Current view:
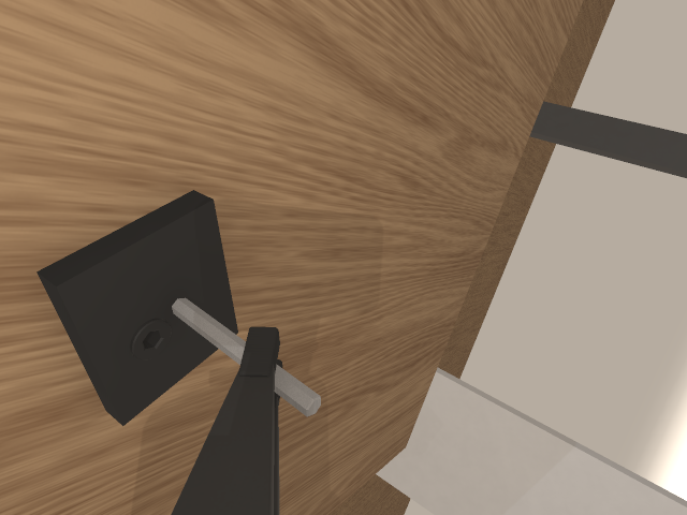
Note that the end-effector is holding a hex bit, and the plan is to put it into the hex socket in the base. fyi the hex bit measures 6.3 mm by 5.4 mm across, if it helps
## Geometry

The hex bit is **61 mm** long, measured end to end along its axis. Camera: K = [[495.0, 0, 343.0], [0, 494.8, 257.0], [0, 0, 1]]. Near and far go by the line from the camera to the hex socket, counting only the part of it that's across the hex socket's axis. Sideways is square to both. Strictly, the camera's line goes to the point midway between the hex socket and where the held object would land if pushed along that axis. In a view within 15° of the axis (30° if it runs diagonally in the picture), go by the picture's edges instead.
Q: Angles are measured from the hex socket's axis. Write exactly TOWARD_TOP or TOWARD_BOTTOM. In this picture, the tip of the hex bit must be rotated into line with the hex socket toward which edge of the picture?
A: TOWARD_BOTTOM
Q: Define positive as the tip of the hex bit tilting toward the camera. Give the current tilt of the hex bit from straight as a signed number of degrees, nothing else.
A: -3.4
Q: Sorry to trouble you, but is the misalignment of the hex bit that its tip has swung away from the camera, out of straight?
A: Yes
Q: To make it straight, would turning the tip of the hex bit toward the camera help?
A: Yes
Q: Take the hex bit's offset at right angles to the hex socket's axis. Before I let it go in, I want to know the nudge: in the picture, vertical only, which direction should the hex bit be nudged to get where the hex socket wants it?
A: Down
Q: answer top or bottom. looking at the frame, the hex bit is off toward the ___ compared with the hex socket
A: top
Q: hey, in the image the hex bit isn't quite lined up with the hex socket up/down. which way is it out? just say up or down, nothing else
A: up
